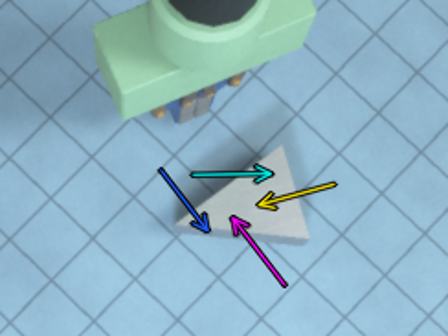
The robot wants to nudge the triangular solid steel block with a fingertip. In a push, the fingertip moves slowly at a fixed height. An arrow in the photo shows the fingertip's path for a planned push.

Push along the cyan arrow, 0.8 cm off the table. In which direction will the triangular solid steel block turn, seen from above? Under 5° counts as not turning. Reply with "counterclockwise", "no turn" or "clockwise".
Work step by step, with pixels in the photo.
The push goes from (192, 174) to (270, 173).
In the photo, it goes mostly right.
The center of mass is at (253, 207).
The push's line passes above the center of mass.
Pushing right, above the center of mass, turns it clockwise.
Answer: clockwise
